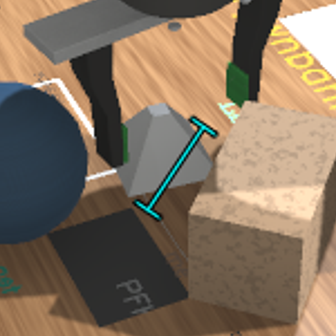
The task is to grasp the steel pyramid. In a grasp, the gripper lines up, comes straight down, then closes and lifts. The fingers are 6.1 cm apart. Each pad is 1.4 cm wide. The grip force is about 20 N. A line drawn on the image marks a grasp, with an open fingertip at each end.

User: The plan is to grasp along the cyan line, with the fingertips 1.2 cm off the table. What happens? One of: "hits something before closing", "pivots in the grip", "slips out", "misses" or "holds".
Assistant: slips out
